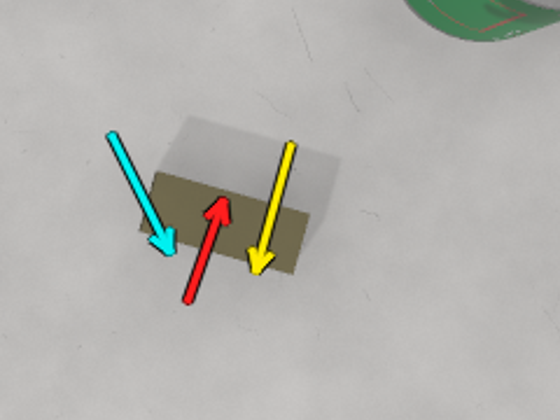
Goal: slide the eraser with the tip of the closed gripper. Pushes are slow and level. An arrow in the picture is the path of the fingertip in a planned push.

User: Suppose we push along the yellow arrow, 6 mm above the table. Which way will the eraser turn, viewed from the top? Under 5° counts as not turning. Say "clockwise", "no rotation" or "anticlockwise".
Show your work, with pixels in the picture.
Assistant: The push goes from (291, 145) to (256, 270).
In the picture, it goes mostly down.
The center of mass is at (223, 222).
The push's line passes right of the center of mass.
Pushing down, right of the center of mass, turns it clockwise.
Answer: clockwise
